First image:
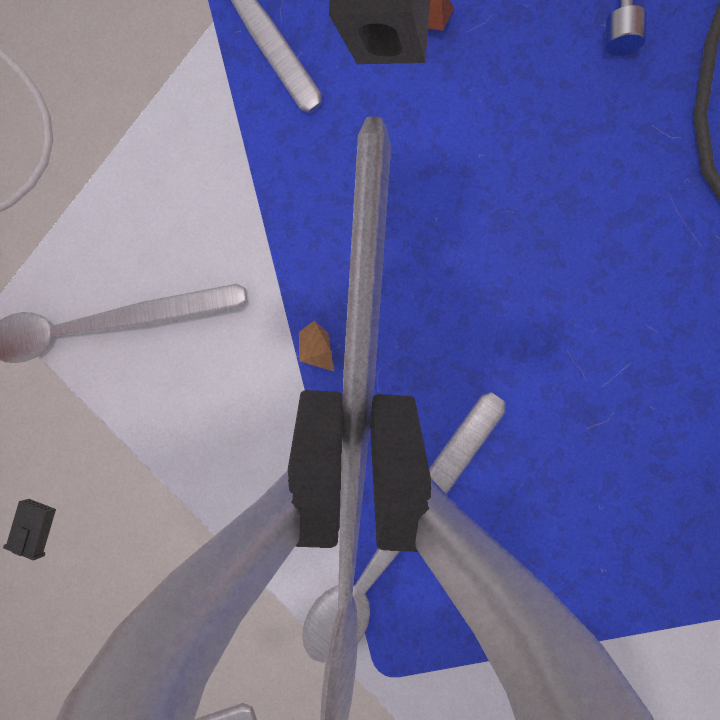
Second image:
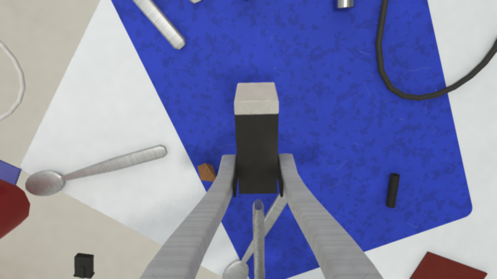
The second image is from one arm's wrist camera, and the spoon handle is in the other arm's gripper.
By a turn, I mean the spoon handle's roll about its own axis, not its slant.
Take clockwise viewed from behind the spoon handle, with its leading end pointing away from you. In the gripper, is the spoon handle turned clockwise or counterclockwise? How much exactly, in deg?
counterclockwise, 15°
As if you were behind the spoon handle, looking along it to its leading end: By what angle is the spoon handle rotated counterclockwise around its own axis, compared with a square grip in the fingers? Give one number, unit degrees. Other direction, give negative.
15
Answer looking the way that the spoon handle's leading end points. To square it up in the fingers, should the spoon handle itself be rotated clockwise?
yes
